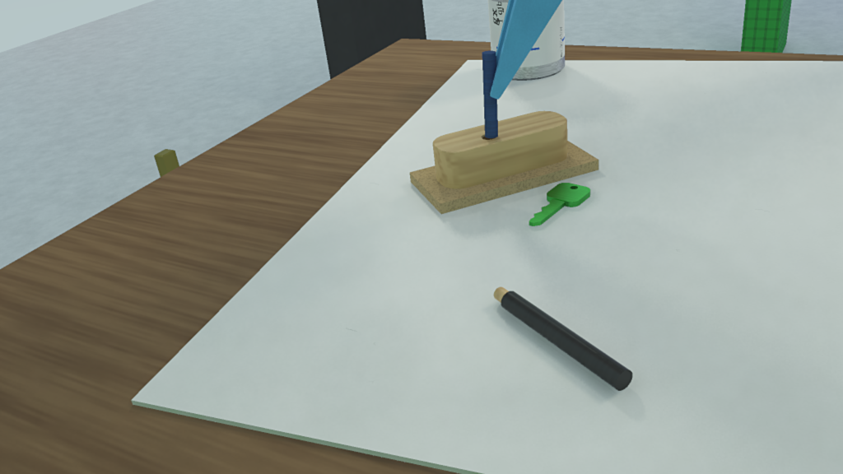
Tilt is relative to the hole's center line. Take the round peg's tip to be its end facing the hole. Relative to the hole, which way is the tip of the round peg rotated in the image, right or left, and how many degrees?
Left, 2 degrees

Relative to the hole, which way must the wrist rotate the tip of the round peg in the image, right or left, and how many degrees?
Right, 2 degrees

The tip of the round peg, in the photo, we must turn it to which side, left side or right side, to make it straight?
right

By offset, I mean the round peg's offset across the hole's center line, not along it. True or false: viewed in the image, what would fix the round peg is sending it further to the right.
False

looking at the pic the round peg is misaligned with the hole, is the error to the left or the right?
to the right

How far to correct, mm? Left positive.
1.3 mm

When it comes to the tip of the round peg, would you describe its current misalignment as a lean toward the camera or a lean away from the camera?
Toward
